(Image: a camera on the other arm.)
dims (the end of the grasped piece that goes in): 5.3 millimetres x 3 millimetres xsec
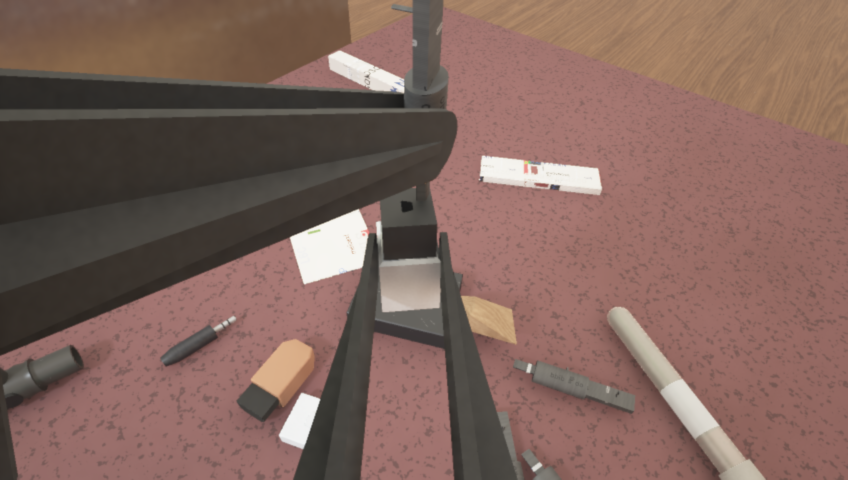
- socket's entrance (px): [407, 206]
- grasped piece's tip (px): [423, 196]
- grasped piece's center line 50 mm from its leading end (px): [427, 42]
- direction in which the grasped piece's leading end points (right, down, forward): [-0.02, 0.61, 0.79]
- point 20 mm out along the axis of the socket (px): [406, 147]
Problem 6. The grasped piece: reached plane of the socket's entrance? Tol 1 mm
yes
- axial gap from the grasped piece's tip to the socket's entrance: 0.001 m
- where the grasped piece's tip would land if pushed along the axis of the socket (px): [423, 197]
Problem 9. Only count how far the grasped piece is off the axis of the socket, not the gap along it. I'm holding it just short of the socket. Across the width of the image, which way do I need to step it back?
To the left.
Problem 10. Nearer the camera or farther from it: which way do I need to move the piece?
Nearer the camera.
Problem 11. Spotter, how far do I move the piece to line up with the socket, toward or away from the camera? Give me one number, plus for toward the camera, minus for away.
+4 mm
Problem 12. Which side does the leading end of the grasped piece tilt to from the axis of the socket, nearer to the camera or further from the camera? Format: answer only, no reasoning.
further
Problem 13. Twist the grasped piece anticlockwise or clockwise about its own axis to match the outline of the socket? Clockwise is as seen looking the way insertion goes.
anticlockwise
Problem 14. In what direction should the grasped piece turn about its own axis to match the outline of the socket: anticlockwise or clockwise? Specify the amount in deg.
anticlockwise, 25.5°
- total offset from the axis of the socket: 0.007 m
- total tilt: 11.1°
